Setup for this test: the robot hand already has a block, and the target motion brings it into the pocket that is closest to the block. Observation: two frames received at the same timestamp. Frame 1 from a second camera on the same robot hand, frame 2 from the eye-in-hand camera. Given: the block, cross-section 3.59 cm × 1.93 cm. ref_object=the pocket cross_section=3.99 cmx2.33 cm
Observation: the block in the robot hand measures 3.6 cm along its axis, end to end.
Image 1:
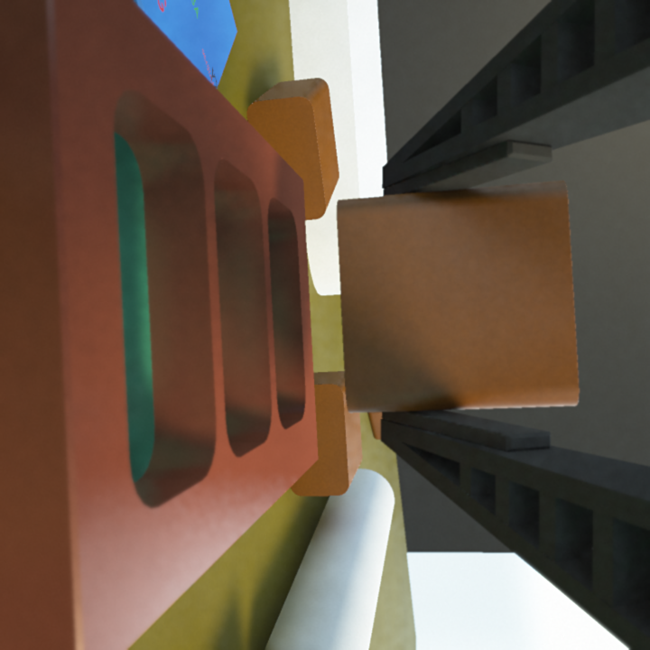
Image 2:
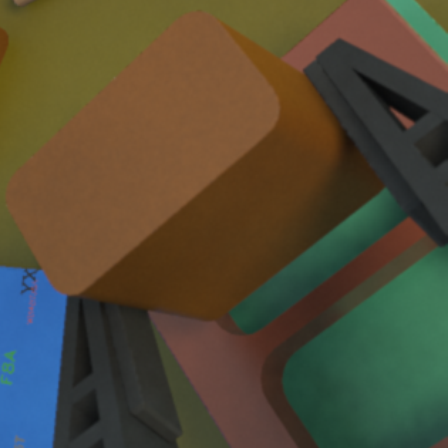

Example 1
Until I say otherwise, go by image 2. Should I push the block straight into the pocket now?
Yes. It's lined up and straight, so guide it straight in.
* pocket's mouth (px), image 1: (288, 313)
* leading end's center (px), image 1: (348, 307)
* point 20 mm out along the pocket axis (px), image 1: (399, 307)
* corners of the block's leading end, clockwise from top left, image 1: (335, 195), (350, 215), (360, 403), (346, 415)
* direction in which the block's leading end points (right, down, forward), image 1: [-0.98, 0.05, 0.17]
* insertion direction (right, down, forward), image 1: [-0.98, 0.06, 0.17]
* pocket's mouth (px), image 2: (291, 211)
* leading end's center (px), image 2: (259, 205)
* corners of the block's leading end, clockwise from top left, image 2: (137, 230), (317, 75), (402, 175), (202, 332)
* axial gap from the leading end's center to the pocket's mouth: 11.2 mm
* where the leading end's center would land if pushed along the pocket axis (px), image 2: (290, 217)
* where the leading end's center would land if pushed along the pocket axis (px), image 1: (287, 311)
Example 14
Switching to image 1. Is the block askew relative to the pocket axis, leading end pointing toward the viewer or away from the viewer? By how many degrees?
0°
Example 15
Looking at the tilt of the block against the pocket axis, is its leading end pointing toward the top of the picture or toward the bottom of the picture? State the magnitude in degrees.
0°
